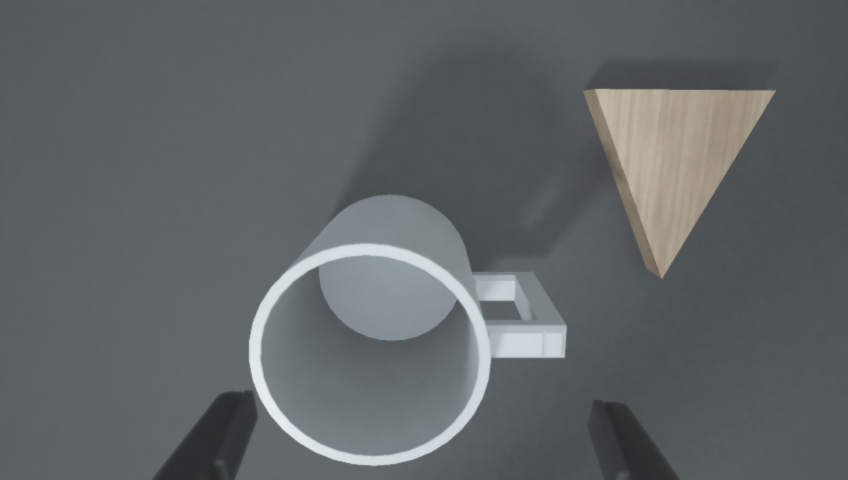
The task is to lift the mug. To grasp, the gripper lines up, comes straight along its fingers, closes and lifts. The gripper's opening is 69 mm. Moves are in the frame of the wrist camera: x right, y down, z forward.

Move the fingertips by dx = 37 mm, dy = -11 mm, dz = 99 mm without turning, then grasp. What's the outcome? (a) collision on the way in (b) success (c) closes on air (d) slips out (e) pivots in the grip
b

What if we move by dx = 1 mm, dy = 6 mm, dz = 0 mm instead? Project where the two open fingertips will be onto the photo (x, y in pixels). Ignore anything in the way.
[263, 432] and [596, 442]
